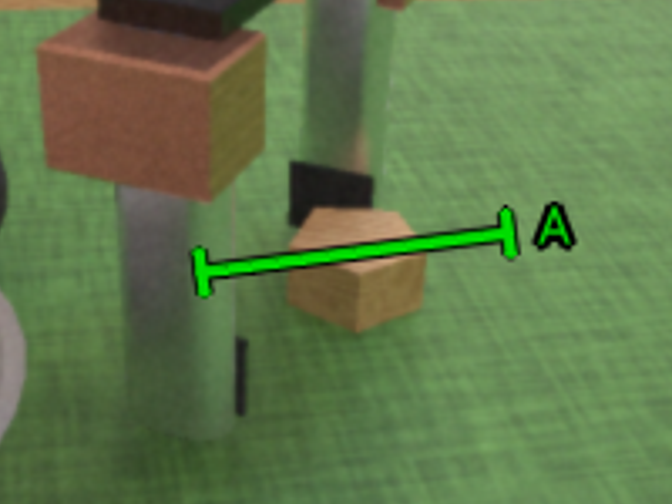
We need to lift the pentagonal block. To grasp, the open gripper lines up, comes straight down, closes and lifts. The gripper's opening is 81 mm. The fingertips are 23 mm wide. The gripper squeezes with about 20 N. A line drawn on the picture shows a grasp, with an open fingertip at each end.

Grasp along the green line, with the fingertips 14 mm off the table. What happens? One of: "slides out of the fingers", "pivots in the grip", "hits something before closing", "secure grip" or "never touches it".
secure grip
